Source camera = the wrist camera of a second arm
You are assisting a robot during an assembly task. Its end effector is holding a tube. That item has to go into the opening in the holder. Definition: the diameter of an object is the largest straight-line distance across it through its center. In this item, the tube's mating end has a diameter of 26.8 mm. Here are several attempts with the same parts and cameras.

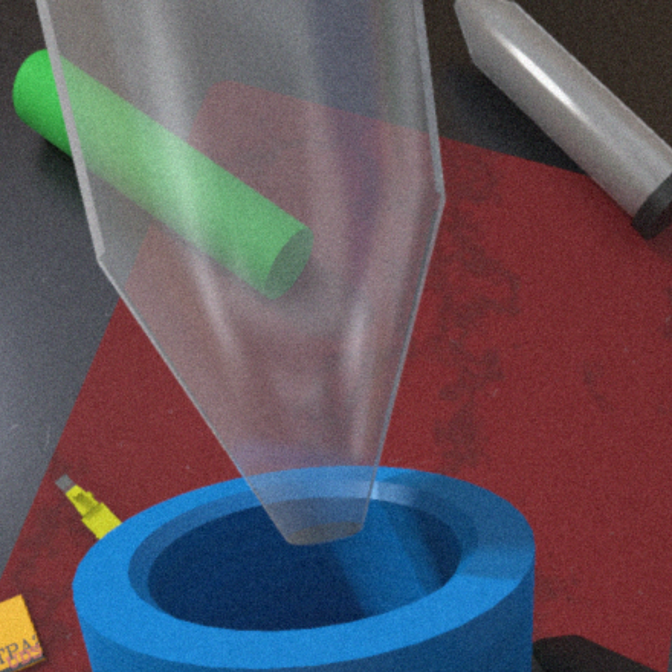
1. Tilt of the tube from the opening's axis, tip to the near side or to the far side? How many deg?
near side, 10 deg
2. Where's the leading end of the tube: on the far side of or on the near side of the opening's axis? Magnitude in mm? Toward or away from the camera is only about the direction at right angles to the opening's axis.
near side, 0.7 mm
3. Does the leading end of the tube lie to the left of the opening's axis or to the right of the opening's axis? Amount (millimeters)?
right, 2.0 mm

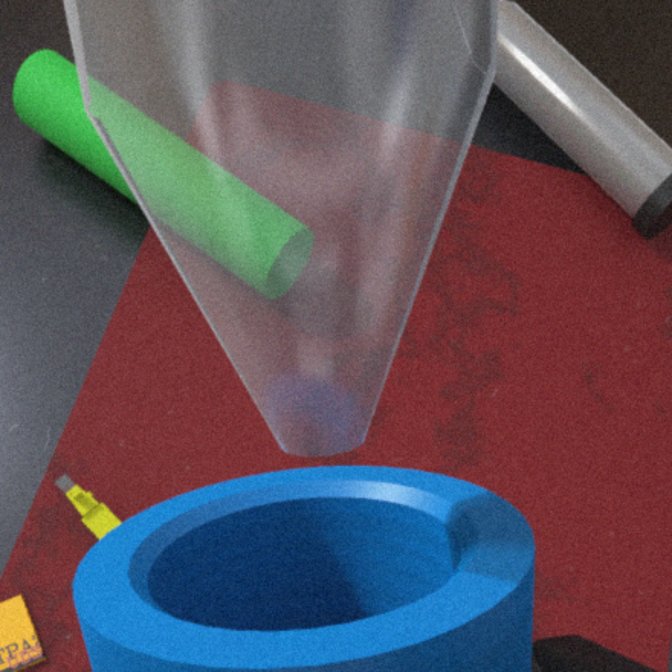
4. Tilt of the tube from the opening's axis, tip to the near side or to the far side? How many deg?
far side, 1 deg
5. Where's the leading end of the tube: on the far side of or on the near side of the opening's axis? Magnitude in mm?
near side, 1.3 mm
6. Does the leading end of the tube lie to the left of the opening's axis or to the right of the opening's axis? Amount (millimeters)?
right, 2.6 mm

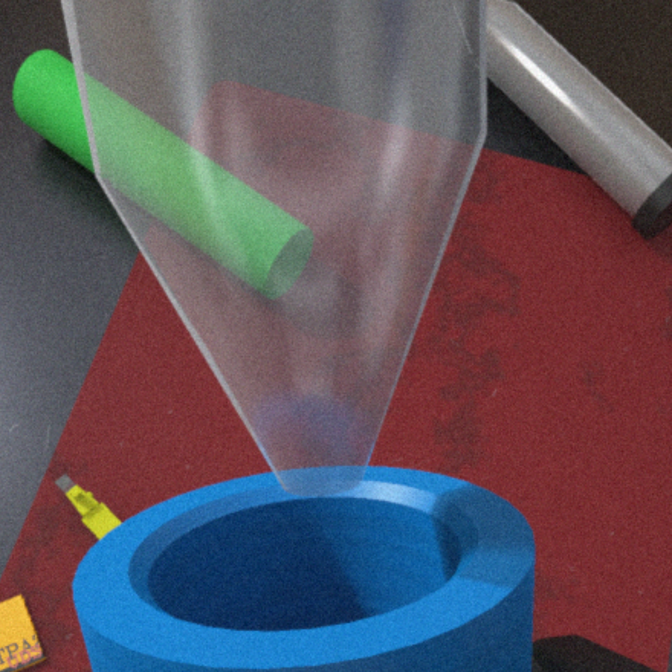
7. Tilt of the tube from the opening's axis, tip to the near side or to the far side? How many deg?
0 deg
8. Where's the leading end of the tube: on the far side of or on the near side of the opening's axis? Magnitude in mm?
near side, 0.4 mm
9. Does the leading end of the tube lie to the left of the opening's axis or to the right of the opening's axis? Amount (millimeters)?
right, 2.2 mm

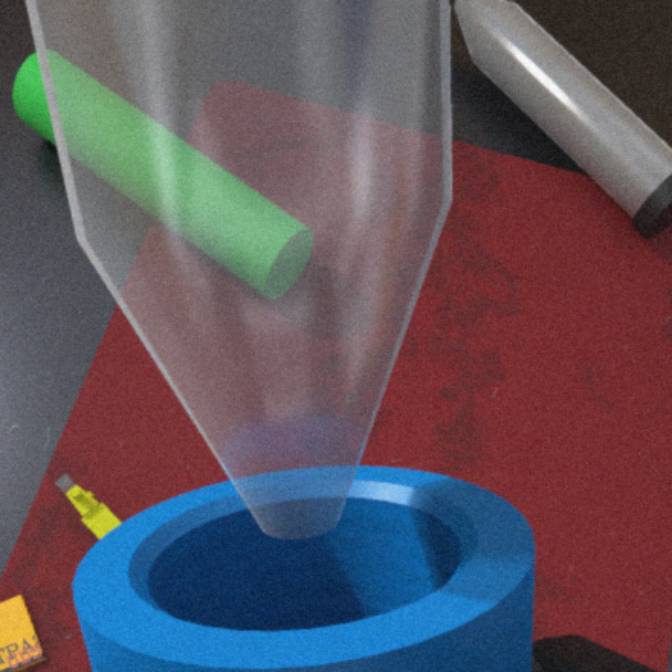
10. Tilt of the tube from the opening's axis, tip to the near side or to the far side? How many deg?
0 deg
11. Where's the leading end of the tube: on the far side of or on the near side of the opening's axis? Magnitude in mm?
0.0 mm
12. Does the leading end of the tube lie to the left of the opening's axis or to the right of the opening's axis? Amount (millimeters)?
0.0 mm

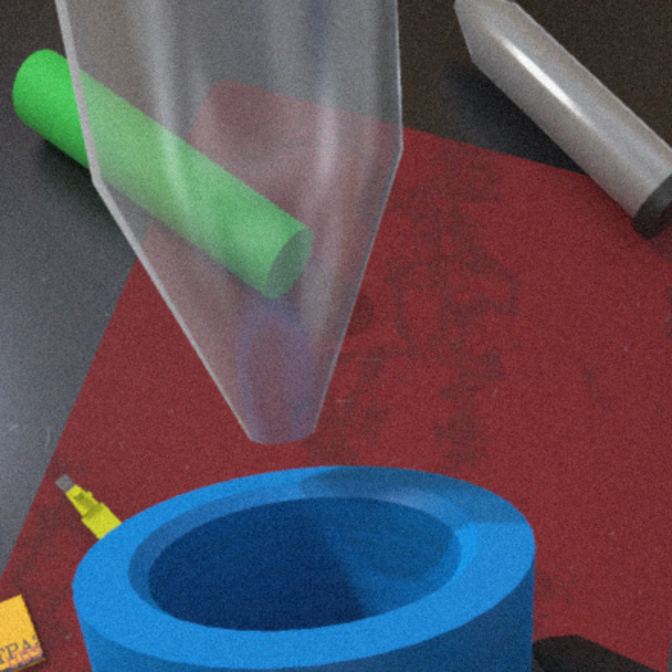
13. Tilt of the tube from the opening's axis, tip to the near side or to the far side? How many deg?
far side, 1 deg
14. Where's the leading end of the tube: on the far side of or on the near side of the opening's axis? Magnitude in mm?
far side, 14.2 mm
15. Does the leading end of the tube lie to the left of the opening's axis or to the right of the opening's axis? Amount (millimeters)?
left, 0.7 mm

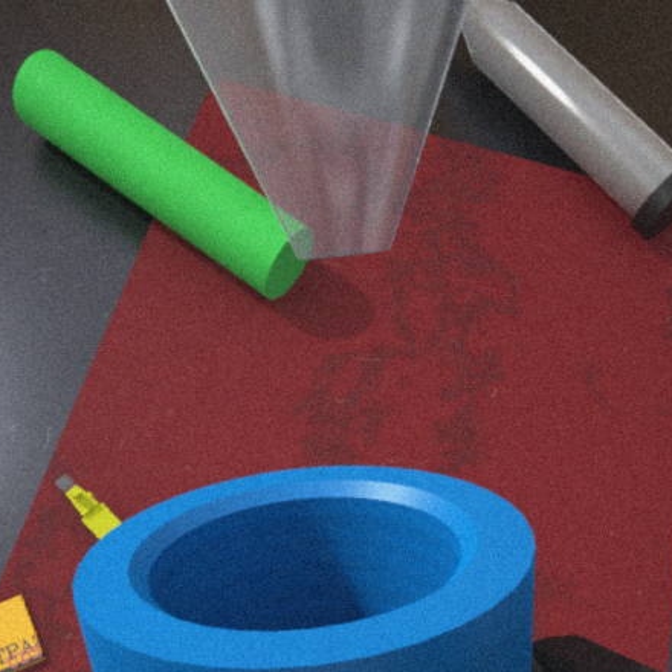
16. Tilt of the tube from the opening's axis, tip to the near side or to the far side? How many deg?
near side, 2 deg
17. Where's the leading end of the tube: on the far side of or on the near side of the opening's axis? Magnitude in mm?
near side, 1.1 mm
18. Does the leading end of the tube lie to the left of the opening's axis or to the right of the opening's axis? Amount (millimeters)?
right, 5.5 mm

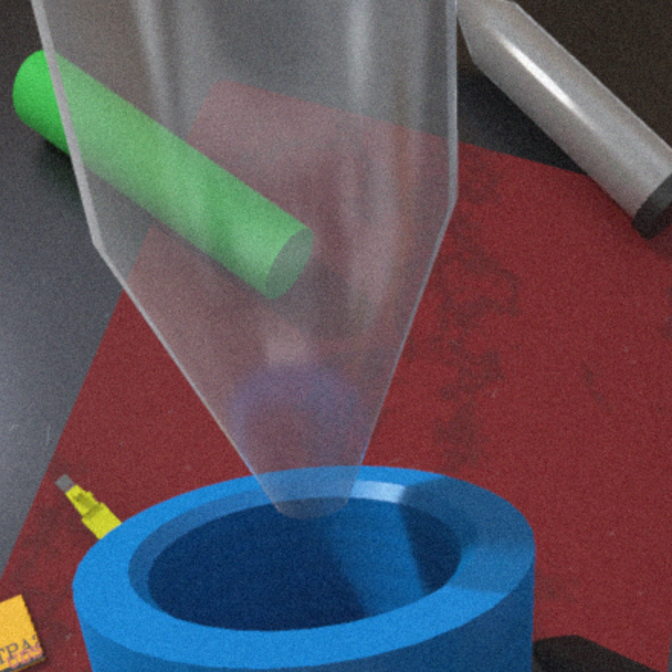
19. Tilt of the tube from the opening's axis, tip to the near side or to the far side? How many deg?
far side, 7 deg
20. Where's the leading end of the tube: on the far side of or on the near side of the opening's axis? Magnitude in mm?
far side, 4.2 mm
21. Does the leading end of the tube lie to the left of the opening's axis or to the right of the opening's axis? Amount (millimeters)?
right, 1.3 mm

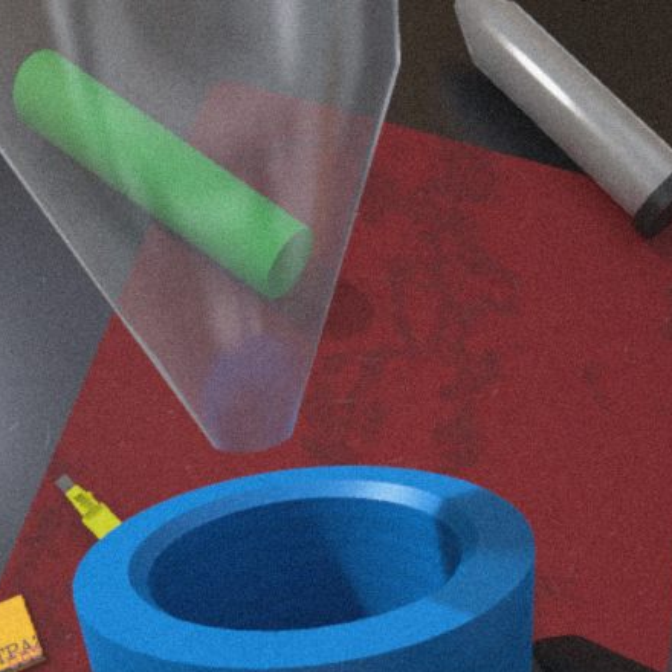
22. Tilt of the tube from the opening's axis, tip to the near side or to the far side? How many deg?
far side, 7 deg
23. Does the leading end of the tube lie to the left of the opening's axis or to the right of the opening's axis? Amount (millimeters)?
left, 3.1 mm
